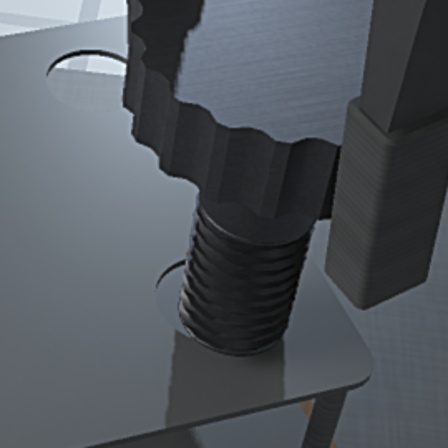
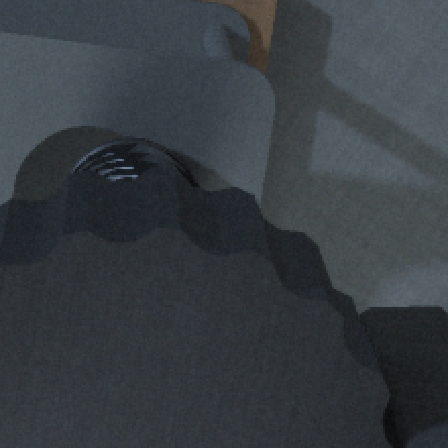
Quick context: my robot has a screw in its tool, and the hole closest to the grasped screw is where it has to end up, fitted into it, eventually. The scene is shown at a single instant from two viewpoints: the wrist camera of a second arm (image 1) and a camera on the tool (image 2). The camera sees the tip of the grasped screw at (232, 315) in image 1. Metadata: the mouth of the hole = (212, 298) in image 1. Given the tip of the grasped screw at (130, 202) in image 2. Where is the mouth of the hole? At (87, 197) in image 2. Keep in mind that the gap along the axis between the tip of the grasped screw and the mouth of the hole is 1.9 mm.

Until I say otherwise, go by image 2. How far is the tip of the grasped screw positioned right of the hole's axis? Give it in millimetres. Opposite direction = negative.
6
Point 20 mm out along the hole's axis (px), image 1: (228, 222)
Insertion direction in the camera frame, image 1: [-0.02, 0.74, 0.67]
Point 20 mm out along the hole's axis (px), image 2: (82, 259)
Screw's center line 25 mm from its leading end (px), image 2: (132, 284)
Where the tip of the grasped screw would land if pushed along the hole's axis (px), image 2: (130, 197)
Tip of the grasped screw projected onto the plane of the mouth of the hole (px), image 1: (230, 322)
